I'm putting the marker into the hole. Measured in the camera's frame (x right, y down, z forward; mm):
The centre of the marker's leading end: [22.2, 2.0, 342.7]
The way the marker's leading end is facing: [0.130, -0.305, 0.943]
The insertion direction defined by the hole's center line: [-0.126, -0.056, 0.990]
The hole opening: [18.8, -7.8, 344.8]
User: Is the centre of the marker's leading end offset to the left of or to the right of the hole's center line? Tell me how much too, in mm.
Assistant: right, 3.0 mm
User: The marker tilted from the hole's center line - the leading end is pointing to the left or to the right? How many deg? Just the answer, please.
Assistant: right, 14 deg
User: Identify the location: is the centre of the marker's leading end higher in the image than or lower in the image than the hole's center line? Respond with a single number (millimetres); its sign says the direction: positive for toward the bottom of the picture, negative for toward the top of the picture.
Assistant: 9.7
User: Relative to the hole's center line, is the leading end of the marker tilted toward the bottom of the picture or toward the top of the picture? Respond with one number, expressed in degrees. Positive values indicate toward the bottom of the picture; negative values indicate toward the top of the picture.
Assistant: -15
